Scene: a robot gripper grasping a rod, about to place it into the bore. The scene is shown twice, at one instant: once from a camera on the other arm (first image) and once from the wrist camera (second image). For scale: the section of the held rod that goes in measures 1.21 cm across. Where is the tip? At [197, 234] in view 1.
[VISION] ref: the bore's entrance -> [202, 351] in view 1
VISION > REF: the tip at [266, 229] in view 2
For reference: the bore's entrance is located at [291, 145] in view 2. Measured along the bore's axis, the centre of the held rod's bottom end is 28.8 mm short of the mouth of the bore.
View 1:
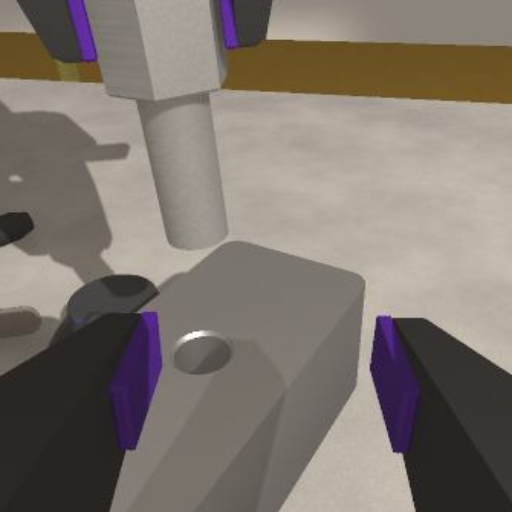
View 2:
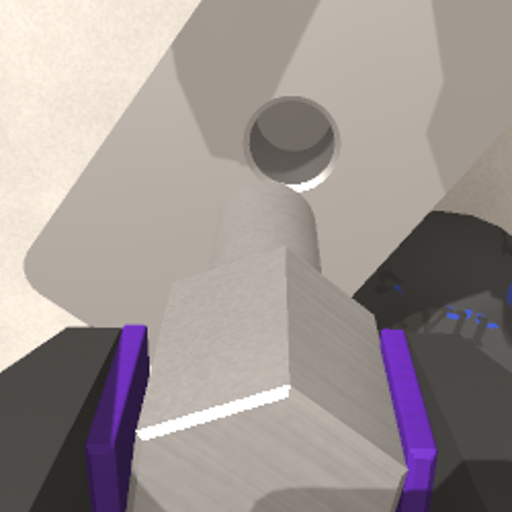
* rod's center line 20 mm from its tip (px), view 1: [179, 133]
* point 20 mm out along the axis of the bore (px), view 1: [190, 278]
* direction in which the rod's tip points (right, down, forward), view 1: [0.06, 0.80, 0.60]
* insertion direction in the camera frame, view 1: [0.02, 0.79, 0.61]
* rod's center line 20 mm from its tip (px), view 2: [264, 306]
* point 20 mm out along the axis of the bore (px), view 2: [289, 188]
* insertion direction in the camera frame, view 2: [0.02, -0.46, 0.89]
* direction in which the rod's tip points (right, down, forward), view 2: [-0.02, -0.48, 0.88]
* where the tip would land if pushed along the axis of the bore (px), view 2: [274, 159]
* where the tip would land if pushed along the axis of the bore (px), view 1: [213, 343]
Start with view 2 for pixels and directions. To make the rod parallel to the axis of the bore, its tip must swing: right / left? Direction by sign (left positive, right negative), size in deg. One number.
-2
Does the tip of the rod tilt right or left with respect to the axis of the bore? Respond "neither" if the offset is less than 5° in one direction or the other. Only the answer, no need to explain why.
neither
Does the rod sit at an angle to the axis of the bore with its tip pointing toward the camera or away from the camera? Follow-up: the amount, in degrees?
1° toward
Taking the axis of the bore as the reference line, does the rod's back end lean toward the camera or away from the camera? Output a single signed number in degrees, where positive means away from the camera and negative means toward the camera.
1
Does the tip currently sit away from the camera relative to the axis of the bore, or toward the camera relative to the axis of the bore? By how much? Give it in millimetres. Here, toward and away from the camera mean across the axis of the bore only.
2.4 mm away
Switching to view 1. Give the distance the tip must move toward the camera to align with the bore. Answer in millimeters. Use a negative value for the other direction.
2.0
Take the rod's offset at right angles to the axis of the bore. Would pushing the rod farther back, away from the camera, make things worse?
Yes
